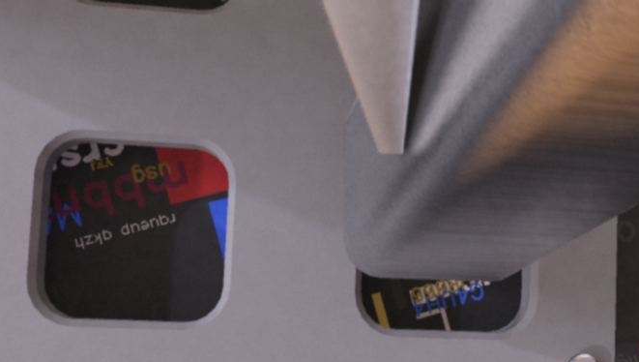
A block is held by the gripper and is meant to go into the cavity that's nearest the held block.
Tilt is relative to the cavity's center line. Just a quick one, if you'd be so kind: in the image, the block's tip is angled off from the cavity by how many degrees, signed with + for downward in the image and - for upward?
+11°
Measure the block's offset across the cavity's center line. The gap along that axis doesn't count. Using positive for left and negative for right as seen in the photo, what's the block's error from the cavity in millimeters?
+5.1 mm
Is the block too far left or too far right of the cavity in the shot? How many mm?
Left, 5.1 mm
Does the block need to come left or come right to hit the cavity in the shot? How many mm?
Right, 5.1 mm
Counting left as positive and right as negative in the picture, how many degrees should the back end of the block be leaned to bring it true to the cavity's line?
6°
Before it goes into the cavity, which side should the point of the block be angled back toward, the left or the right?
It should be angled back toward the right.
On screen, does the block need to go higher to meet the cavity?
No
